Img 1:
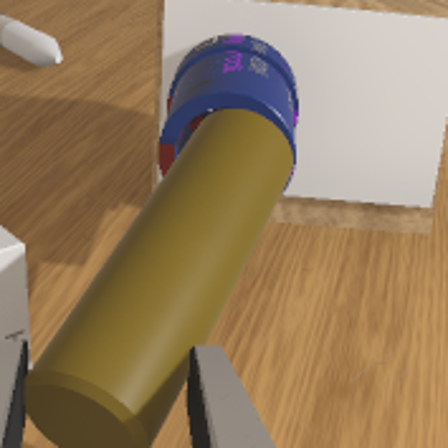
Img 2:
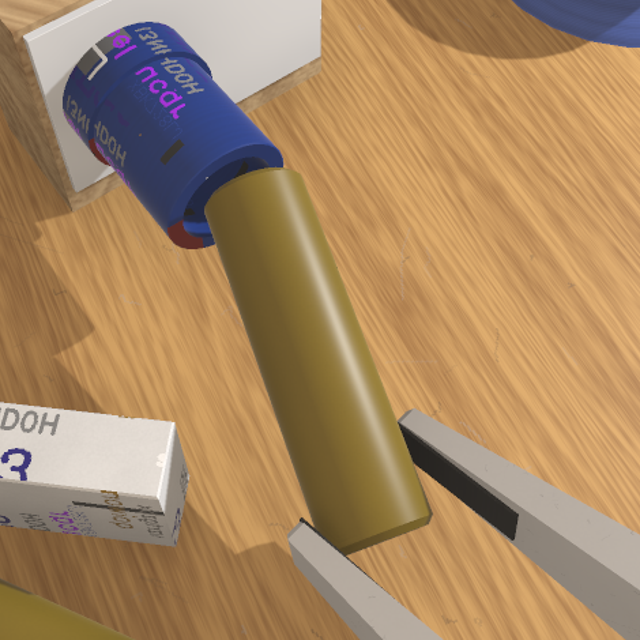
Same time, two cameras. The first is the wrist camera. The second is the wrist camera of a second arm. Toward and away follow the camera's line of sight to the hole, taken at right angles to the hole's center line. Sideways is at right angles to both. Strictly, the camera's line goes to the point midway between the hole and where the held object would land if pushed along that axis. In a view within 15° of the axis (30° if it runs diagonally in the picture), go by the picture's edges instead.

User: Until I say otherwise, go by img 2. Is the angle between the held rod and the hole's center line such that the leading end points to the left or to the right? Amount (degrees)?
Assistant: 20° right

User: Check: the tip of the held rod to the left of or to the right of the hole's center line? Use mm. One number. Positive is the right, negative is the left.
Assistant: 6.9

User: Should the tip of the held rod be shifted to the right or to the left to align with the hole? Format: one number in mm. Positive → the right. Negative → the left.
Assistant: -6.9

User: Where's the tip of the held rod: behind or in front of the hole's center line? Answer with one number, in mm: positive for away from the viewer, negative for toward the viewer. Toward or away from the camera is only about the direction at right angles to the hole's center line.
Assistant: -3.0

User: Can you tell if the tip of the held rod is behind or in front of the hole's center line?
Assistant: In front

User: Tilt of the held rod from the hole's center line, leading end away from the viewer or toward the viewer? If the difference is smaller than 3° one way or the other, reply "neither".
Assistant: Toward
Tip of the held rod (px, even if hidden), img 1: (245, 149)
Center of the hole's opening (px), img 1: (226, 157)
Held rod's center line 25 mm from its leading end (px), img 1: (215, 200)
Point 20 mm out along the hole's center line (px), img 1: (222, 185)
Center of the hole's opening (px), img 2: (227, 198)
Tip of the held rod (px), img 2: (251, 189)
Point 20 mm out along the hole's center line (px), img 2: (267, 243)
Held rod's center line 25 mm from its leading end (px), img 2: (279, 266)
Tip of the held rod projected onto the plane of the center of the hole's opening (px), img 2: (241, 178)
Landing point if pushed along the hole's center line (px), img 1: (246, 142)

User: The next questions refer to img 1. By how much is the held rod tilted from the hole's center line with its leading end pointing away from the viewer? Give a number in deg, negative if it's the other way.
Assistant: -14
